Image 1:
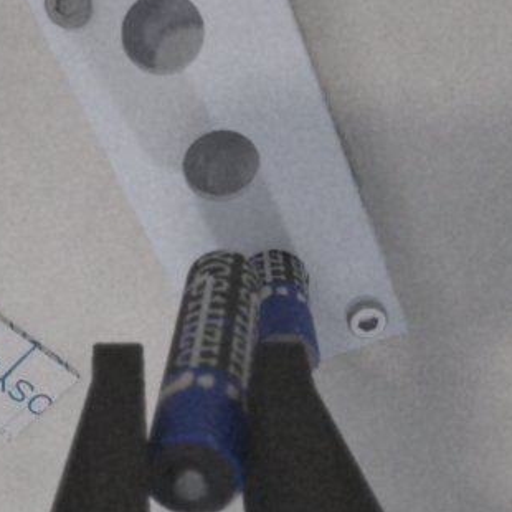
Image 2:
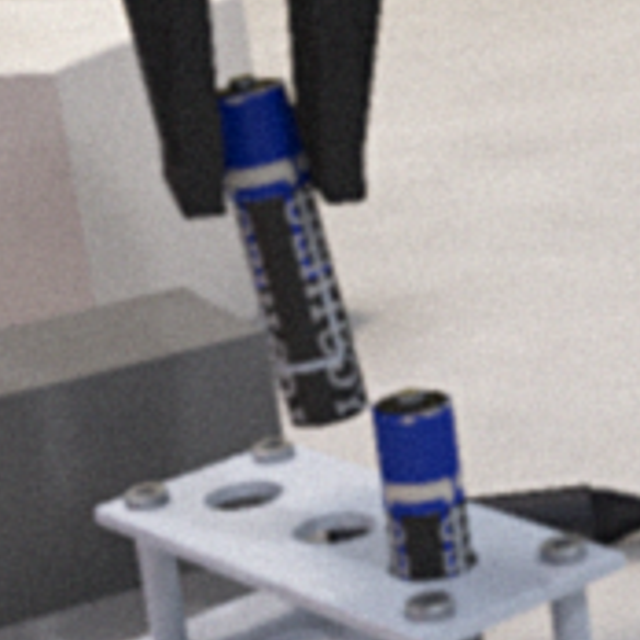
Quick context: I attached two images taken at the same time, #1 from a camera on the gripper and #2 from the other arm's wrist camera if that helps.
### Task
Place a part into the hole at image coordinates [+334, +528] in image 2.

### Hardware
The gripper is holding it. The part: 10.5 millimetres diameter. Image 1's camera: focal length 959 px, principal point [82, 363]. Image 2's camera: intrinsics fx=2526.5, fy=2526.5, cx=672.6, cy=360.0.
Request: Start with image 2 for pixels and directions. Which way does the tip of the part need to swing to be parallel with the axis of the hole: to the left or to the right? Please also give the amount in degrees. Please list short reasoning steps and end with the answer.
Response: Tip at [330, 415]
30 mm back along its center line: [272, 194]
If it were straight, that would be at [298, 191]
The difference has a component of 26.7 px to the left
At about 8.02 px/mm, that's 26.7 / 8.02 = 3.3 mm
Its back end leans asin(3.3 / 30) = 6° that way, so its tip points to the right
Answer: Left, 6°
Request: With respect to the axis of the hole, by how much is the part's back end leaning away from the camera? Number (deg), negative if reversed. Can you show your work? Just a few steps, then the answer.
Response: If it were straight, the part would be seen about 72° from end-on
It's seen about 74° from end-on
Its back end leans 74 - 72 = 2° further from the camera, so its tip points nearer to the camera
Answer: 2
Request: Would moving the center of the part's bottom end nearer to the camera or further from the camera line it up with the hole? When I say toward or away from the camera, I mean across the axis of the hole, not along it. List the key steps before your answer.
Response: Image 2: tip at [330, 415], hole at [334, 528]
Image 1: tip at [224, 282], hole at [221, 166]
Let g be the gap along the axis, d the offset away from image 2's camera, and s the offset to the right in image 2
s ≈ 1.7 mm
In image 2 it looks 14.5 mm out along the axis: 0.93 g + 0.36 d = 14.5
In image 1 it looks 16.0 mm out along the axis: 0.41 g - 0.89 d + 0.22 s = 16.0
Solving: g = 19.0 mm, d = -8.8 mm
Answer: Further
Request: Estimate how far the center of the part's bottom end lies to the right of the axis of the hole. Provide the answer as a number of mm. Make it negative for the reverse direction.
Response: 1.7
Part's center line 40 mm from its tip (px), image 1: [194, 456]
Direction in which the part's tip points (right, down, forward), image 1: [0.20, -0.53, 0.83]
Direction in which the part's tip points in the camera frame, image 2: [0.21, 0.94, 0.28]
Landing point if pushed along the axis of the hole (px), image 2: [350, 550]
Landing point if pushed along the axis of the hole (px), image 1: [220, 221]
